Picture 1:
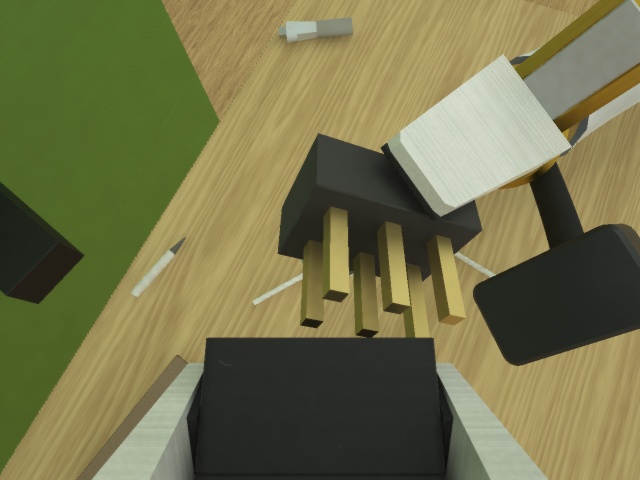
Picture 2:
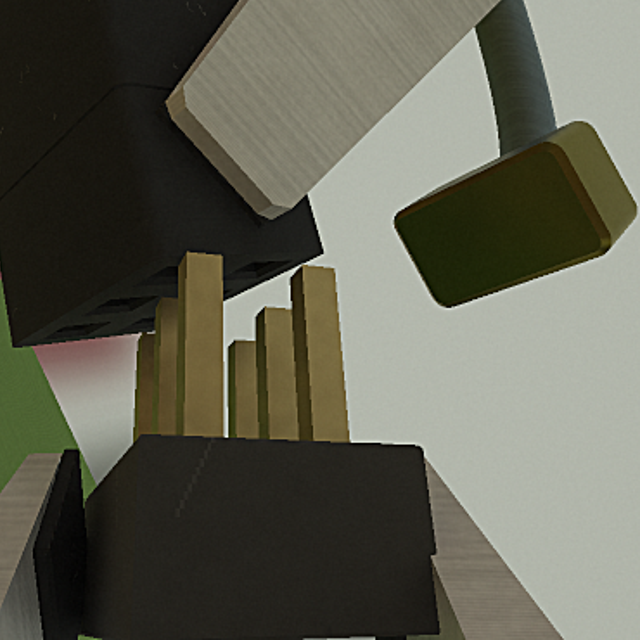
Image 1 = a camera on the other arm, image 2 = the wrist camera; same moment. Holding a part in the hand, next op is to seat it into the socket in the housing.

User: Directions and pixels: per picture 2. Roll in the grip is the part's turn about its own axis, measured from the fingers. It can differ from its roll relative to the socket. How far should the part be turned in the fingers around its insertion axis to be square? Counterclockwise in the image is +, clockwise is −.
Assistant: 16°
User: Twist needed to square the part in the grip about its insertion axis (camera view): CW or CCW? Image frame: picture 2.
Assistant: CCW
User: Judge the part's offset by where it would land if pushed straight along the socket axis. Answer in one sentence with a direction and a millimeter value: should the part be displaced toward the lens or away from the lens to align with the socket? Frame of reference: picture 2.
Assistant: It should be displaced 9 mm away from the lens.
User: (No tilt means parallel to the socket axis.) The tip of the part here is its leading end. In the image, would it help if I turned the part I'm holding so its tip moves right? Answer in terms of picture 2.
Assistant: No
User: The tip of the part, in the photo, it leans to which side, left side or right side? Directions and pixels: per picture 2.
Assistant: right
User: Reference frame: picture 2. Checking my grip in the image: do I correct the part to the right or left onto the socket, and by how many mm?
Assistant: Left, 7 mm
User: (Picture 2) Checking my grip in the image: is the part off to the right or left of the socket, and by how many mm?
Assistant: Right, 7 mm
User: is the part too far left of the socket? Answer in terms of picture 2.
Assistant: no
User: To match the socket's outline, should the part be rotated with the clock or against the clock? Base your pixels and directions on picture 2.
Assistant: with
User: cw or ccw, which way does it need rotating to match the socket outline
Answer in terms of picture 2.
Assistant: cw
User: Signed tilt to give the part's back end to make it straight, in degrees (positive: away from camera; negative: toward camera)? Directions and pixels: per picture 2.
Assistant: +12°
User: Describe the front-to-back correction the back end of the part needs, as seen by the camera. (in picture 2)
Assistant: Leaning away from the camera
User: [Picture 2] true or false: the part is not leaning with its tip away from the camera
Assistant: false
